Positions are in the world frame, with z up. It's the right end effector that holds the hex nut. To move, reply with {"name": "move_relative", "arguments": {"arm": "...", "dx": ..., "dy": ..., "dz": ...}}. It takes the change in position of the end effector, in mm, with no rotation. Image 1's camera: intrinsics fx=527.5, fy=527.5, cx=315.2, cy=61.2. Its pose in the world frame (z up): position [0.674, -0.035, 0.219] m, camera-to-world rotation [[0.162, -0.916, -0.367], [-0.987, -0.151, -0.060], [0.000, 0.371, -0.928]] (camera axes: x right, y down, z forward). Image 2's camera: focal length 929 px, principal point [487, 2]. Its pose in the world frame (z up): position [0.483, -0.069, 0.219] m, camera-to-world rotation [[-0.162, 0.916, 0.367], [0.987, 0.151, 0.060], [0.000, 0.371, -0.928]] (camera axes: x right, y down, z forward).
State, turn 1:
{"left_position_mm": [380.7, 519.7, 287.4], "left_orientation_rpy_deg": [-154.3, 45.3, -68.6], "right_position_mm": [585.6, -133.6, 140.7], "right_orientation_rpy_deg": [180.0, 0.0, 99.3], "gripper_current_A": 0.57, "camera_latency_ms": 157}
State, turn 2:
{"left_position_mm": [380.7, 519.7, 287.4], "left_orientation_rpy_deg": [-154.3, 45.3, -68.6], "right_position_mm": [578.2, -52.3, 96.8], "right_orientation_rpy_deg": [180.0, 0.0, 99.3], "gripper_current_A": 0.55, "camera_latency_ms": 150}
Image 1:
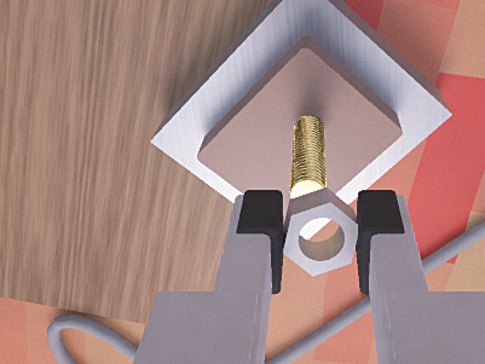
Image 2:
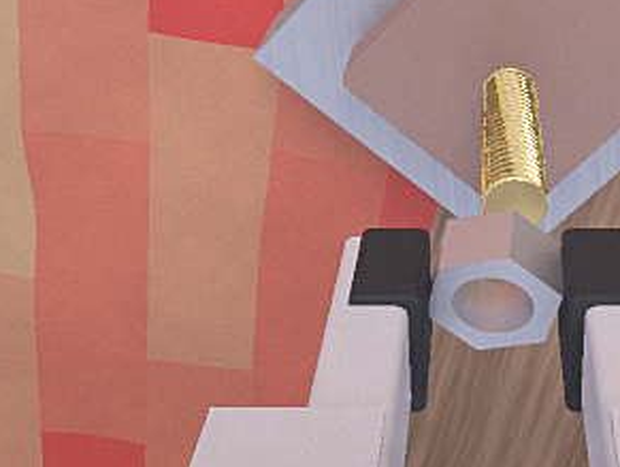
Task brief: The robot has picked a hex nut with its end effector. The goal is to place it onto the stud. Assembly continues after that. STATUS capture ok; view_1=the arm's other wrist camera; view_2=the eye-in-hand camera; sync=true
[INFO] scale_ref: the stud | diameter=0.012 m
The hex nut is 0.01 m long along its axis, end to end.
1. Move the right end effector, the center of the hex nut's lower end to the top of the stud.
{"name": "move_relative", "arguments": {"arm": "right", "dx": -1.0, "dy": 2.9, "dz": -13.1}}
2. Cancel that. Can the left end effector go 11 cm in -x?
{"name": "move_relative", "arguments": {"arm": "left", "dx": -110.0, "dy": 0.0, "dz": 0.0}}
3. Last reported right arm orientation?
[180.0, 0.0, 99.3]
